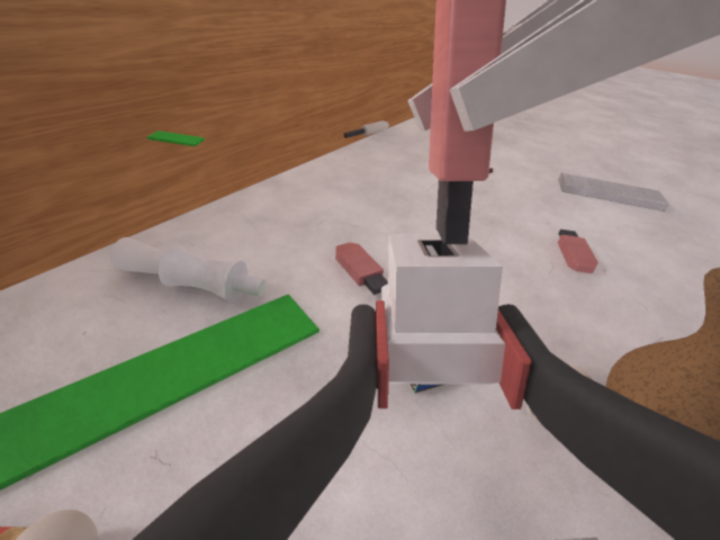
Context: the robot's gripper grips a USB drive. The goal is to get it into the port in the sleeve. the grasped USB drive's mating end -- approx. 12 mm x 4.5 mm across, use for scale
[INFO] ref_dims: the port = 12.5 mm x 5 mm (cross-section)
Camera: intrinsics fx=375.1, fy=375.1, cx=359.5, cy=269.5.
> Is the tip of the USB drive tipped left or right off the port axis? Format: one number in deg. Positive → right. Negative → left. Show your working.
Tip at (450, 236)
30 mm back along its center line: (462, 68)
If it were straight, that would be at (461, 70)
The difference has a component of 0.6 px right
At about 5.92 px/mm, that's 0.6 / 5.92 = 0.1 mm
Its tail end leans asin(0.1 / 30) = 0° that way
So: 0
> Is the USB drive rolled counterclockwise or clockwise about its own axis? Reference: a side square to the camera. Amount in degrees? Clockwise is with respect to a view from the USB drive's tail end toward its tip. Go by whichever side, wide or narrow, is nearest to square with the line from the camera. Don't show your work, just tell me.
11° counterclockwise
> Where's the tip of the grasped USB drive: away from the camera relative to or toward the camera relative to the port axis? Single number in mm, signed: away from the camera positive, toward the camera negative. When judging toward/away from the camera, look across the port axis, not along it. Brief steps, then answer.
Tip at (450, 236), port at (436, 247)
Gap along the axis ≈ 2.8 mm
Pushed straight in, it lands at (449, 249)
Its miss has a component of 1.7 px toward the camera
Scale that way ≈ 1.23 px/mm
Offset = 1.7 / 1.23 = 1.4 mm
So: -1.4
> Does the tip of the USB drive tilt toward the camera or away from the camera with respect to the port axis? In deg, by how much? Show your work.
If it were straight, the USB drive would be seen about 77° from end-on
It's seen about 75° from end-on
Its tail end leans 77 - 75 = 2° toward the camera, so its tip points away from the camera
So: 2° away
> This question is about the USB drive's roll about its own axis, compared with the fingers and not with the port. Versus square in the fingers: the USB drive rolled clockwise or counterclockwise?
Clockwise
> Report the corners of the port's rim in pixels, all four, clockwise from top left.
(420, 240), (443, 240), (455, 255), (429, 255)
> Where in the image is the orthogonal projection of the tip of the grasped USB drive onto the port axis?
(437, 234)
